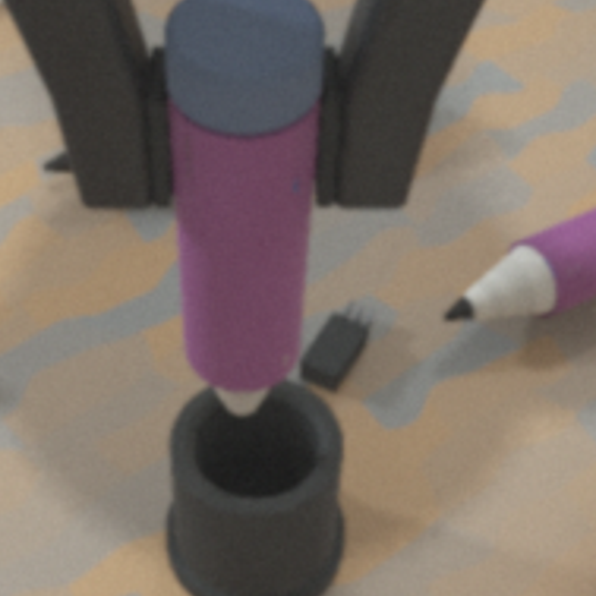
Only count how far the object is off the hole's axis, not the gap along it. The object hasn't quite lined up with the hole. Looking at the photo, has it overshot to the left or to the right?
It has overshot to the left.
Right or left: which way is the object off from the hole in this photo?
It's off to the left.
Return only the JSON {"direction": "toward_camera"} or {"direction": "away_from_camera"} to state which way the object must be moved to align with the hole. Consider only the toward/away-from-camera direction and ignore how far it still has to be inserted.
{"direction": "toward_camera"}
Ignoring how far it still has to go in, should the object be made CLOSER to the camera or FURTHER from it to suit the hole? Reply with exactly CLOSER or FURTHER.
CLOSER
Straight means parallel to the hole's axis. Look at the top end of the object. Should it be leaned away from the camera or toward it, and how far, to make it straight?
Away from the camera, 7 degrees
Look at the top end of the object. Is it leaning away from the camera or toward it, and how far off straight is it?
Toward the camera, 7 degrees
